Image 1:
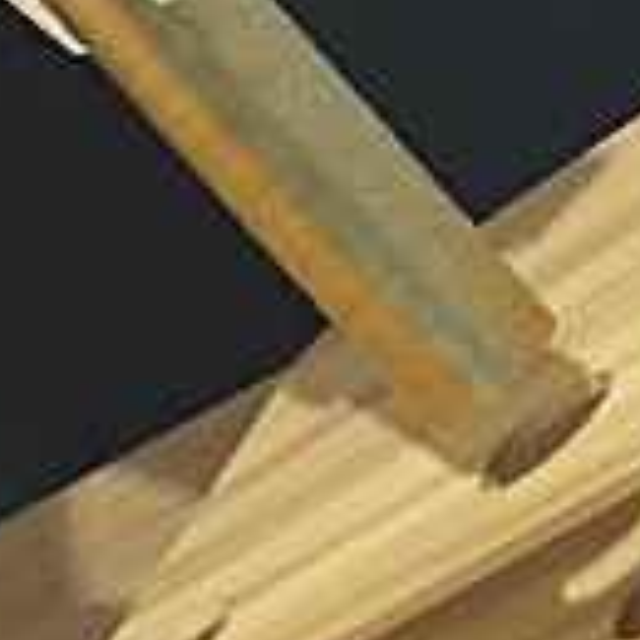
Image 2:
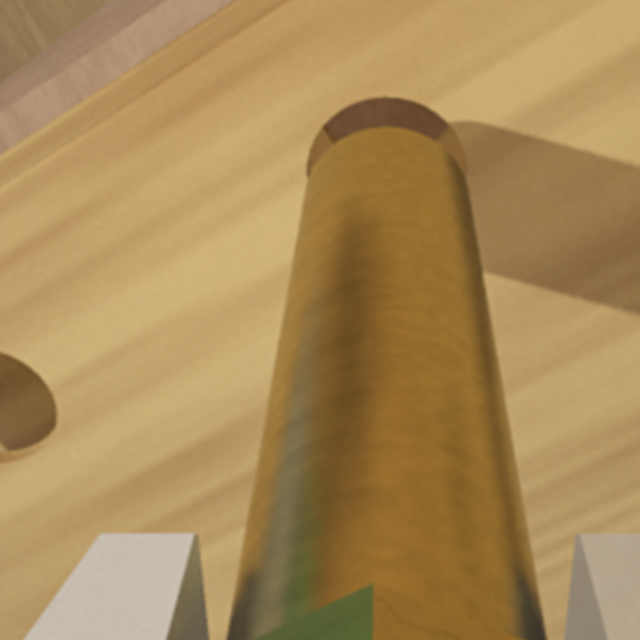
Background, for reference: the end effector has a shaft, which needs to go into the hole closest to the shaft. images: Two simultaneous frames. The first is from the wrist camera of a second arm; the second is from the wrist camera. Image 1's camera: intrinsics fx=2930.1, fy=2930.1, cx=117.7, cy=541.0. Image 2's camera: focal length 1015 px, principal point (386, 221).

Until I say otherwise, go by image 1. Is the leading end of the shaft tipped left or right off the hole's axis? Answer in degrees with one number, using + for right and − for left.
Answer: 0
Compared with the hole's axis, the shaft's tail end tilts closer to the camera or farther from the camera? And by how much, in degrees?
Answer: 0°
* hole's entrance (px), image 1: (544, 431)
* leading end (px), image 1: (492, 373)
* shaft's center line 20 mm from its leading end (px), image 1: (343, 207)
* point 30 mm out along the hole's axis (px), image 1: (321, 183)
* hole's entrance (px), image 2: (386, 172)
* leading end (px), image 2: (386, 204)
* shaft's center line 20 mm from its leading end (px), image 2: (386, 324)
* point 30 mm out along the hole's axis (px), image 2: (386, 346)
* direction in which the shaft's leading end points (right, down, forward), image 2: [0.00, -0.44, 0.90]
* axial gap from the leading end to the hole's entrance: 7.1 mm
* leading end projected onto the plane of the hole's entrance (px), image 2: (386, 172)
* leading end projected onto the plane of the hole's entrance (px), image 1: (544, 431)
